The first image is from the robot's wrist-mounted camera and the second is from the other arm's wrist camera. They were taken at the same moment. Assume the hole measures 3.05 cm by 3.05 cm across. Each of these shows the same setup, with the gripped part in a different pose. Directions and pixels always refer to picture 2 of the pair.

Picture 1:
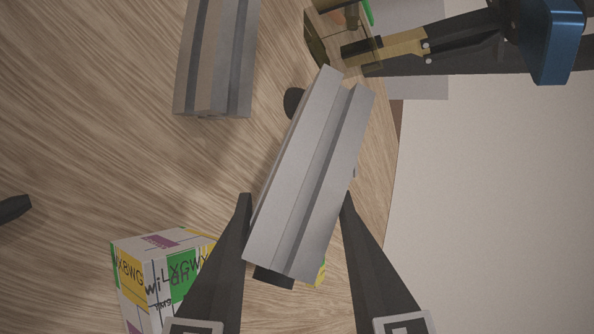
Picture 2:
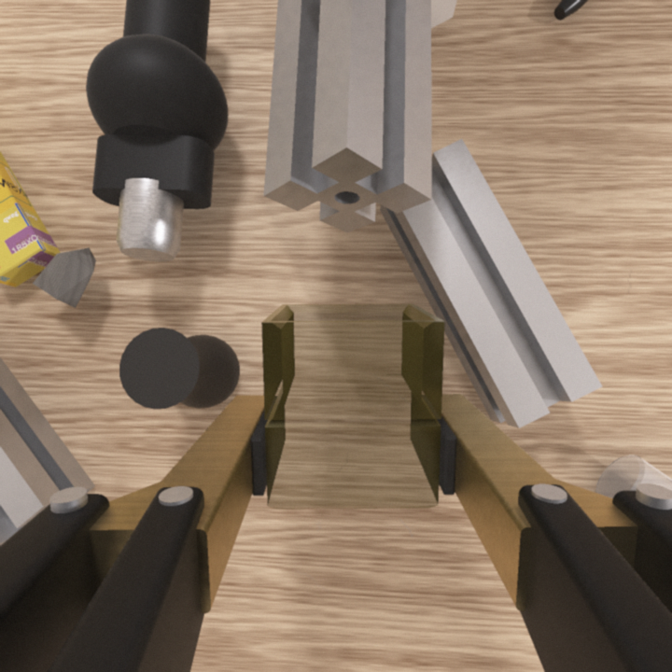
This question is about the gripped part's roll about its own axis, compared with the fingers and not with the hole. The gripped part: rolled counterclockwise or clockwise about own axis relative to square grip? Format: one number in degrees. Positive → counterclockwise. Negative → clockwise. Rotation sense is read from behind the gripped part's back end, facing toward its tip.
-18.6
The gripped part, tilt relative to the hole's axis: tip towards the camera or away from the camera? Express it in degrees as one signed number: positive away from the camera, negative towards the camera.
-20.6
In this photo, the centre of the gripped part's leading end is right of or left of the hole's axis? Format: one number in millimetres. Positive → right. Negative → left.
-1
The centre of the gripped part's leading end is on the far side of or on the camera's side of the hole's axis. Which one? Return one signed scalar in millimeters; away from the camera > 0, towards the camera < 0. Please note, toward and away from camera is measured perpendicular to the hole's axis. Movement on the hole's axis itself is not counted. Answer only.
+7
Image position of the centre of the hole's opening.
(350, 311)
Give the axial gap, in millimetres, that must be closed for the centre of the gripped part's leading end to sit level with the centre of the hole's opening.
28 mm

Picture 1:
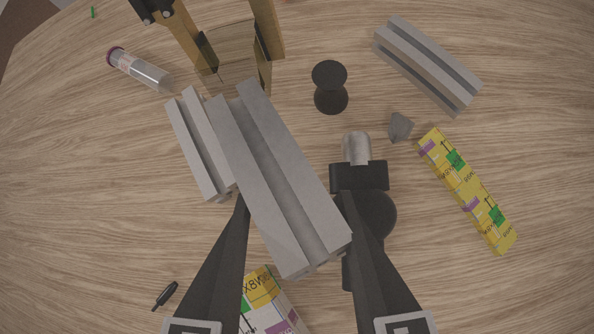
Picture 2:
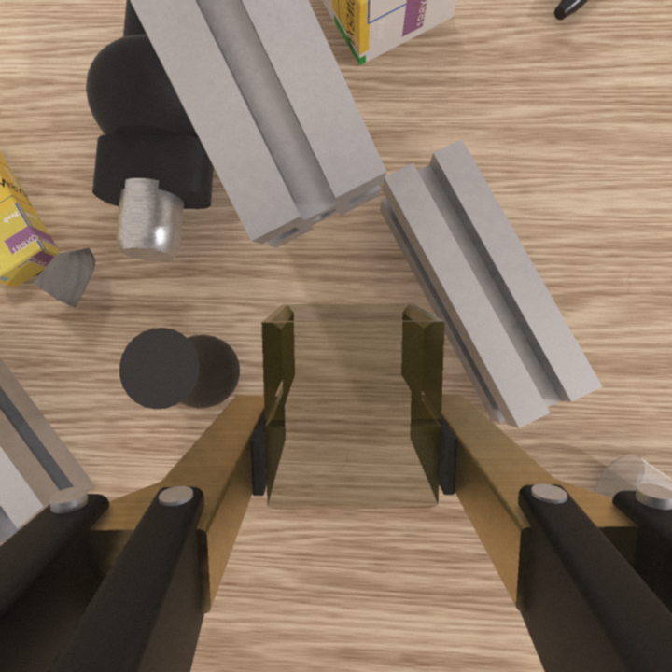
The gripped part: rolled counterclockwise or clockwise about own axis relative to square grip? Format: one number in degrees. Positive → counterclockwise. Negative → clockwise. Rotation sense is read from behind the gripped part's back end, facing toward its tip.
+10.0
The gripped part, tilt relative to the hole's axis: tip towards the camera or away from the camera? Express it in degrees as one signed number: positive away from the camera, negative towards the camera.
-2.3
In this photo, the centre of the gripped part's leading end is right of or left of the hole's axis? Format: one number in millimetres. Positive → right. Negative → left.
-6
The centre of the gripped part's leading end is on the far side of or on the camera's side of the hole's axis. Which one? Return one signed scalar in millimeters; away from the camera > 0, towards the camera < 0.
-3
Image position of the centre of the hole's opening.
(350, 311)
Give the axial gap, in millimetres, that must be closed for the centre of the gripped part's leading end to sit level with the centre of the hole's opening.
23 mm
